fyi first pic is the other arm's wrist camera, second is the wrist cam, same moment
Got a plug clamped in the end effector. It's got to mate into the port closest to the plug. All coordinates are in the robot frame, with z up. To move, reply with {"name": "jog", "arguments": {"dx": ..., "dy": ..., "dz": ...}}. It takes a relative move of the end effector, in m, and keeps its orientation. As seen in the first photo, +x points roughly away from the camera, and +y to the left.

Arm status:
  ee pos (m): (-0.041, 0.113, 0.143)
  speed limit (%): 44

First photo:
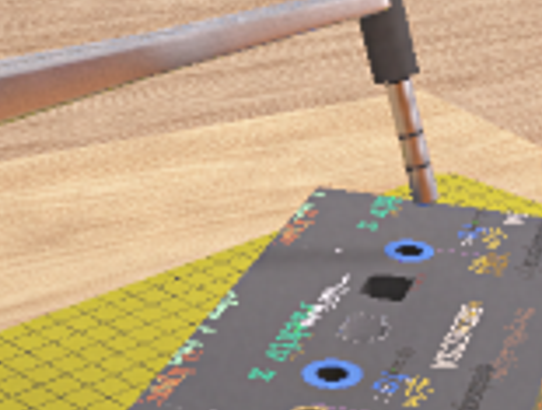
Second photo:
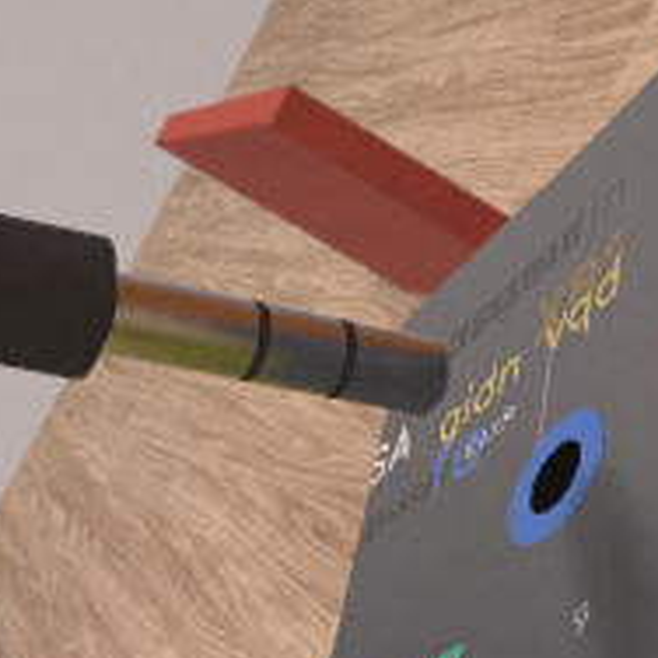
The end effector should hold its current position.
{"name": "jog", "arguments": {"dx": 0.000, "dy": 0.000, "dz": 0.000}}
